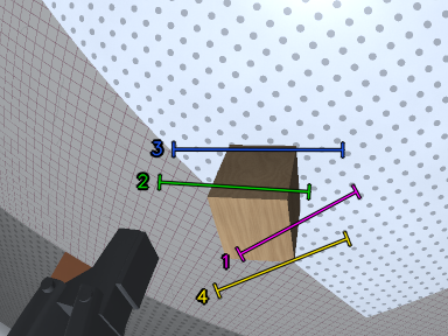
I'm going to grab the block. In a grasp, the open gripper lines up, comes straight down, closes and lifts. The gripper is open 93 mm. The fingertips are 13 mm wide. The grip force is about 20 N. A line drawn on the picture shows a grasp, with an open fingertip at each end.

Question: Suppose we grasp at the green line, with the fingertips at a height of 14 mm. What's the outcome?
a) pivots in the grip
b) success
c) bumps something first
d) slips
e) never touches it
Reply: b
